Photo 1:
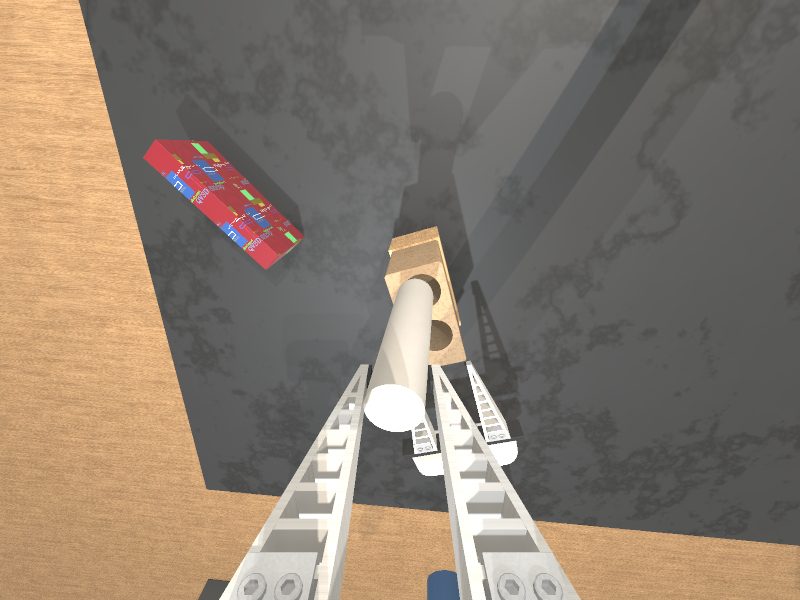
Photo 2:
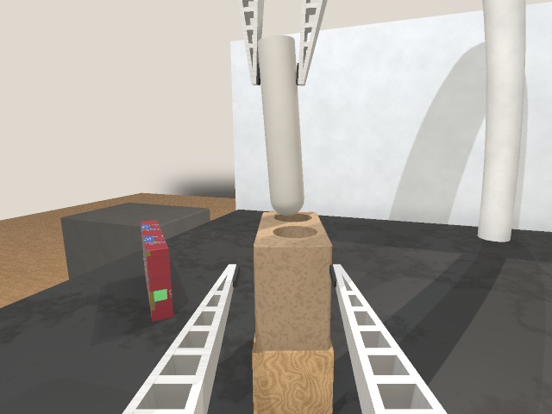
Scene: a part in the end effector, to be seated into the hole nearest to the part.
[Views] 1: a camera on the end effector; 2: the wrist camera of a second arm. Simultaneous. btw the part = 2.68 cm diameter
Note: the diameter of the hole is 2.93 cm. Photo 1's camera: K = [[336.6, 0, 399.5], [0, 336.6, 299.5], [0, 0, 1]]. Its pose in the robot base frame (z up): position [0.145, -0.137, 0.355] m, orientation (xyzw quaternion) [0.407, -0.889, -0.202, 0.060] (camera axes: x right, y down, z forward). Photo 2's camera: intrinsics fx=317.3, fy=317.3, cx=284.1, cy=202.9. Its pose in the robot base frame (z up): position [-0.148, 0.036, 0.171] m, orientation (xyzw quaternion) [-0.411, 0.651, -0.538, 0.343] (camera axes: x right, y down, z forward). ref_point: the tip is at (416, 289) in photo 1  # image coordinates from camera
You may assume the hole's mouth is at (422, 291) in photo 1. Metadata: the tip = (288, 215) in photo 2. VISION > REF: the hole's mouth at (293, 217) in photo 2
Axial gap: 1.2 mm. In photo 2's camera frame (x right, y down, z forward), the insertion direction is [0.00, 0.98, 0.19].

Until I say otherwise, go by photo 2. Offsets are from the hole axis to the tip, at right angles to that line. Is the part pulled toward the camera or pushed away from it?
pushed
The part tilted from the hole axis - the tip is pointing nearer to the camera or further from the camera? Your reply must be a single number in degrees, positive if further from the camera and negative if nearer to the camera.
+0.7
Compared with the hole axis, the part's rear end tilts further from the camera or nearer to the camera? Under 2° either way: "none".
none
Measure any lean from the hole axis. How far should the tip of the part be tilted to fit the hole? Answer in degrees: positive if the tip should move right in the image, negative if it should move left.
-3.9°
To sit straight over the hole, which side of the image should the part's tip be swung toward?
Left
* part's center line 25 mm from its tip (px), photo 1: (413, 303)
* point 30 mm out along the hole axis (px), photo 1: (422, 308)
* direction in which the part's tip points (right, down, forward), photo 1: [0.12, -0.43, 0.89]
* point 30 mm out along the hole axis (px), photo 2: (293, 179)
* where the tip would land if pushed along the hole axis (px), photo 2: (288, 216)
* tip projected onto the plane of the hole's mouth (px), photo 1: (416, 289)
